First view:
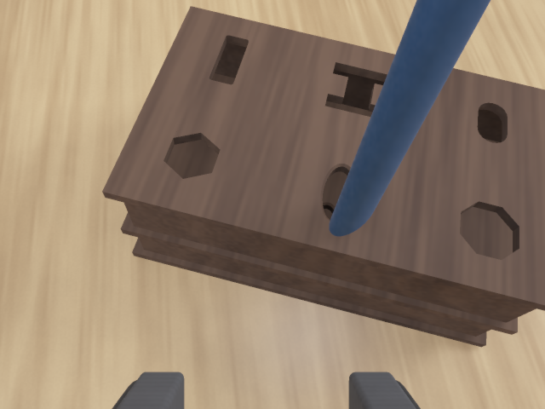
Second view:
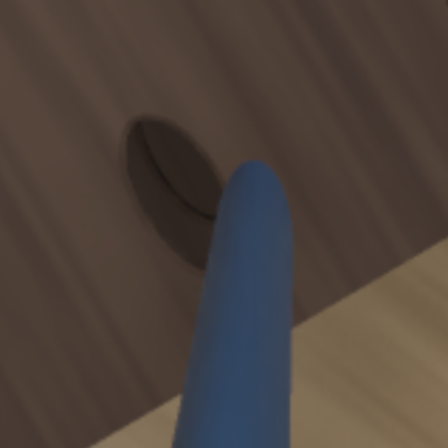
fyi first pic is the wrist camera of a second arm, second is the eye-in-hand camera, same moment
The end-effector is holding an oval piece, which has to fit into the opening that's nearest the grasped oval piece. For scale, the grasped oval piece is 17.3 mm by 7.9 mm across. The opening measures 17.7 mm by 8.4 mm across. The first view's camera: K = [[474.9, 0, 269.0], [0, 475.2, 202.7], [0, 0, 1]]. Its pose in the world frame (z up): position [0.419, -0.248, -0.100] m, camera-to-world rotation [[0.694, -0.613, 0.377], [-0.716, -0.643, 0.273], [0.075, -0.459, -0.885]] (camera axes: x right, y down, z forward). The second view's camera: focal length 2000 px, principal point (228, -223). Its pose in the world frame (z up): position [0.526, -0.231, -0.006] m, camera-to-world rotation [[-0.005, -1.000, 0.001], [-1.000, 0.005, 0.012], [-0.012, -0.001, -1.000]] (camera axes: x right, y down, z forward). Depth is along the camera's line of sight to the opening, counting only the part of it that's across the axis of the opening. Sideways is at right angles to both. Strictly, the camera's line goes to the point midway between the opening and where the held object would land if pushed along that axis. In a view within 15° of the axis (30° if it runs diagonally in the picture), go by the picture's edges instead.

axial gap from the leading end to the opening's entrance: 4 mm

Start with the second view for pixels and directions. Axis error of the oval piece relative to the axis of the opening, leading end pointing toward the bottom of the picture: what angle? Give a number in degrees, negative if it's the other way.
1

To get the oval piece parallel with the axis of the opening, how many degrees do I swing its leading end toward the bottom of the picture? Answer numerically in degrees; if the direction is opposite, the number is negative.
-1
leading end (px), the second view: (253, 245)
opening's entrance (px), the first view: (338, 191)

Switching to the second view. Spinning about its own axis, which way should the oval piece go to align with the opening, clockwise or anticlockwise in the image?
It should go anticlockwise.

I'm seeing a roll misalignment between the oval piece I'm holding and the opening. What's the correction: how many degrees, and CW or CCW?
31° CCW
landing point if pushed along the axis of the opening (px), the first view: (350, 219)

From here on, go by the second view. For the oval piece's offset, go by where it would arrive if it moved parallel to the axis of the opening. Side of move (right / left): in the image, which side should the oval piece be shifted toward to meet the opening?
Left

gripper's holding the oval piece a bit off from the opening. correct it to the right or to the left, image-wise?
to the left

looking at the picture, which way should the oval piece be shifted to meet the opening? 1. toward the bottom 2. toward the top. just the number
2
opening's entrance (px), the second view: (180, 196)
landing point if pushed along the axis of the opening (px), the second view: (253, 237)
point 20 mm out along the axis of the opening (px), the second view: (172, 241)
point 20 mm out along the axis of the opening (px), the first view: (356, 151)
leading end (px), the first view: (353, 213)

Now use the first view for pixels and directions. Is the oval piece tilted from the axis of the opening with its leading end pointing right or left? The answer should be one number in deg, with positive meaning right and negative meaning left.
1
